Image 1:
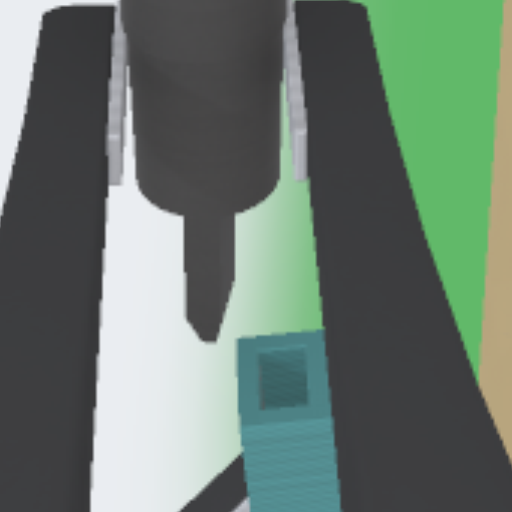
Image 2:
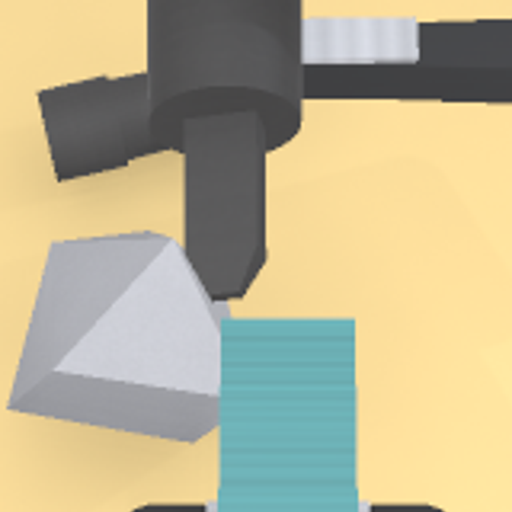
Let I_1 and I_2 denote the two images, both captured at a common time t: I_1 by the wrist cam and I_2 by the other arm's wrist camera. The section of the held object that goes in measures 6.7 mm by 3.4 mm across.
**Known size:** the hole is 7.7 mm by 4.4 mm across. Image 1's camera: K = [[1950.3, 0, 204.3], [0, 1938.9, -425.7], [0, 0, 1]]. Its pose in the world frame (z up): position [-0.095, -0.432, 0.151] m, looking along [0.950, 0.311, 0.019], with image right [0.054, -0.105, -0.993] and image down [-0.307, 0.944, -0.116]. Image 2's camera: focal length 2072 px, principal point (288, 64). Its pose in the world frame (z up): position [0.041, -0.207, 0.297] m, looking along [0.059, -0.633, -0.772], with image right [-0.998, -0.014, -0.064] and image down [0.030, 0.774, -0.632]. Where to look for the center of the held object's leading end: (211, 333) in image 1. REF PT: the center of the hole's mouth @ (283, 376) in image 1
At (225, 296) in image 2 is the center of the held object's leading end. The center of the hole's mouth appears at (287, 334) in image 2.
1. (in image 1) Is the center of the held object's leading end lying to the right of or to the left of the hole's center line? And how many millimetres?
6.1 mm left

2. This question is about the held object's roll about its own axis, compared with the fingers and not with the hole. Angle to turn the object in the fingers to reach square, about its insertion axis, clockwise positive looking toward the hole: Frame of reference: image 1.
-12.3°

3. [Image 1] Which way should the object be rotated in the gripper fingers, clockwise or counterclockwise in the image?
Counterclockwise

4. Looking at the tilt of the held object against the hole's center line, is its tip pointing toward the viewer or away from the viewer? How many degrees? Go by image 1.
0.7° toward

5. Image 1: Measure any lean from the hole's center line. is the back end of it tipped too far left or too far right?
right

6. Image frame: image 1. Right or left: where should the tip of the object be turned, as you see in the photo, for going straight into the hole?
right

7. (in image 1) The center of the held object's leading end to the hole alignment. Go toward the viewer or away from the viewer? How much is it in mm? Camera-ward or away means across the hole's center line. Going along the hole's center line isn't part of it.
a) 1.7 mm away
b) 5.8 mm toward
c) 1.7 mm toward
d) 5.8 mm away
b

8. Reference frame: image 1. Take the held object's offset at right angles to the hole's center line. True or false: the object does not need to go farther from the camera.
True

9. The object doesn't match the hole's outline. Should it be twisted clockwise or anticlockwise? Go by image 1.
anticlockwise

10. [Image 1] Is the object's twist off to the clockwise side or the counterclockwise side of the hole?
clockwise
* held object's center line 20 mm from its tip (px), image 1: (207, 149)
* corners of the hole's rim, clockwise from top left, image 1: (258, 350), (304, 346), (309, 403), (261, 408)
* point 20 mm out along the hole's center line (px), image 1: (261, 192)
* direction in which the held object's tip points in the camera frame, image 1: [0.02, 0.96, 0.28]
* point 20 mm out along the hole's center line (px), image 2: (287, 132)
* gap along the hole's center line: 1.2 mm
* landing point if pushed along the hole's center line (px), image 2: (225, 309)
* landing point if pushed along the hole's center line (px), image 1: (213, 343)
